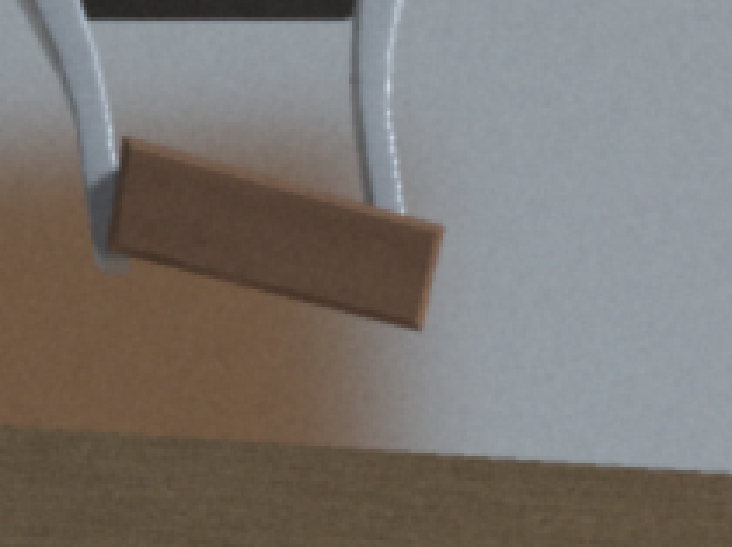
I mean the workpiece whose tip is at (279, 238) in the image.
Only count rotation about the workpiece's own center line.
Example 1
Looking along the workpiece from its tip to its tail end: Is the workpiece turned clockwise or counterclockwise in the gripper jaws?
clockwise
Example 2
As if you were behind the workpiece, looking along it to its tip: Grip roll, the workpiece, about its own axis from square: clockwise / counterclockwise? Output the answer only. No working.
counterclockwise
